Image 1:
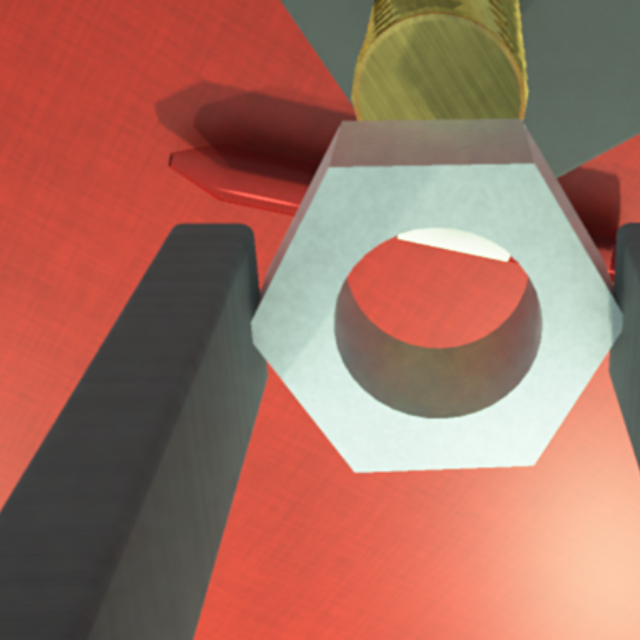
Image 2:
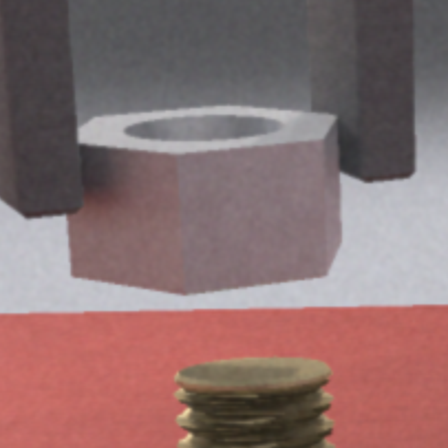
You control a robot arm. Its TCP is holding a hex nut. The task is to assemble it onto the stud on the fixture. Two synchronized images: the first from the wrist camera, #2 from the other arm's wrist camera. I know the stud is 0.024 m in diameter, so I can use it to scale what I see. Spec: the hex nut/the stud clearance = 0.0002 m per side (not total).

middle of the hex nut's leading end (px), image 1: [438, 264]
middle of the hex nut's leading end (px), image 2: [211, 260]
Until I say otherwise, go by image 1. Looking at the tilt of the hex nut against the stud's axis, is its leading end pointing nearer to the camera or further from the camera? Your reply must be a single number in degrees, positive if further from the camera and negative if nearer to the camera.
8
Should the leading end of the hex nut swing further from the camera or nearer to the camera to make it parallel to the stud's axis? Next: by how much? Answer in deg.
8° nearer
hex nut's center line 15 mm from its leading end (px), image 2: [205, 163]
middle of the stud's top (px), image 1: [440, 102]
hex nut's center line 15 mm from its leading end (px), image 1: [438, 309]
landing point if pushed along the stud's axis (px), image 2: [216, 354]
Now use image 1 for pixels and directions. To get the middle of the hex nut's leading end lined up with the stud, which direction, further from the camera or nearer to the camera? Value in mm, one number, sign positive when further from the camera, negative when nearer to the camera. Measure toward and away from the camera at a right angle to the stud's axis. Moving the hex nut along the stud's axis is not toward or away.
-16.6
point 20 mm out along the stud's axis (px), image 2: [245, 232]
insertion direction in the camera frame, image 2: [0.04, 0.98, 0.20]
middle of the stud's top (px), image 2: [252, 368]
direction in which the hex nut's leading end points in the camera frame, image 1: [-0.09, -0.48, 0.87]
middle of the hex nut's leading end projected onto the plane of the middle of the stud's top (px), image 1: [441, 215]
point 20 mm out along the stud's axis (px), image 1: [435, 162]
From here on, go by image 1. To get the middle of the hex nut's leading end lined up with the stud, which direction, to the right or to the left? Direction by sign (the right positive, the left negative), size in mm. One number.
-1.3
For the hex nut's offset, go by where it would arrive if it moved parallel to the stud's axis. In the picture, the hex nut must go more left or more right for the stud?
More left
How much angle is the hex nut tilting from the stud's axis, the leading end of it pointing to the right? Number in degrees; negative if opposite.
-2
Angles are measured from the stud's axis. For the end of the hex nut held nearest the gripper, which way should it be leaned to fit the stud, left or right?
left
